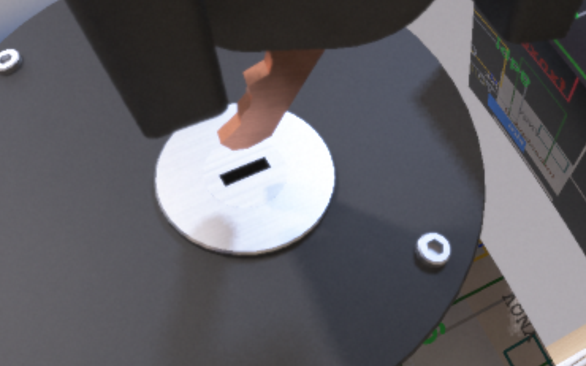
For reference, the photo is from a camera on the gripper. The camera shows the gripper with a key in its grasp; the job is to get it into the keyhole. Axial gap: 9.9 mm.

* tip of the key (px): [238, 143]
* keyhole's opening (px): [245, 171]
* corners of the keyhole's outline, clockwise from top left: [218, 175], [264, 156], [271, 167], [225, 187]
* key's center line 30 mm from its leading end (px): [304, 19]
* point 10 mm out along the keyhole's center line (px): [246, 138]
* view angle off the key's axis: 33.0°
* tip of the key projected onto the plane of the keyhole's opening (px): [238, 176]
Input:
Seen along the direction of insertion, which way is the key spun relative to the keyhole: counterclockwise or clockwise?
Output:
It's spun clockwise.
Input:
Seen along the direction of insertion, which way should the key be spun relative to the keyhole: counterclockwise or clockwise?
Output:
It should be spun counterclockwise.
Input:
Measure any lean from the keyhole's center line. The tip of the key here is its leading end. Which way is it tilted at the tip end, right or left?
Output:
left
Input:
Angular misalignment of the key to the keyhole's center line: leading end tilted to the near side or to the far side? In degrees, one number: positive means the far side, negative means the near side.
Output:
4.3
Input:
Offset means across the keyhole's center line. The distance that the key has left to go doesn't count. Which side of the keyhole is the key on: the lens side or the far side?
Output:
the lens side
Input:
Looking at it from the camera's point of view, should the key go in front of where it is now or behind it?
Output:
behind
